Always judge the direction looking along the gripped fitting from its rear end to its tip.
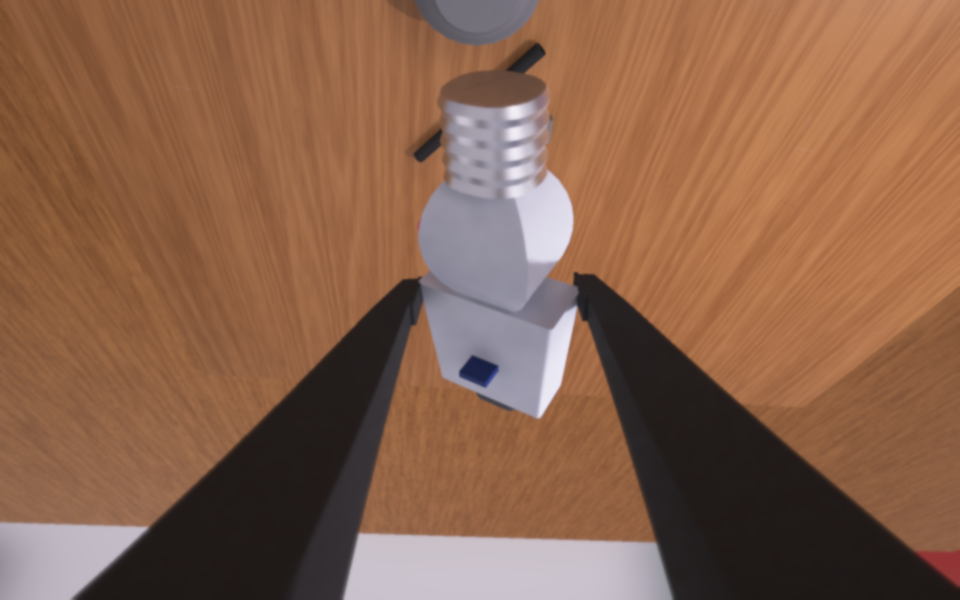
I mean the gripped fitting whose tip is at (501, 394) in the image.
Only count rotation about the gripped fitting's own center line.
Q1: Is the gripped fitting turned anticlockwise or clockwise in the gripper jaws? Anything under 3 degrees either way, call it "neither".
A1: clockwise
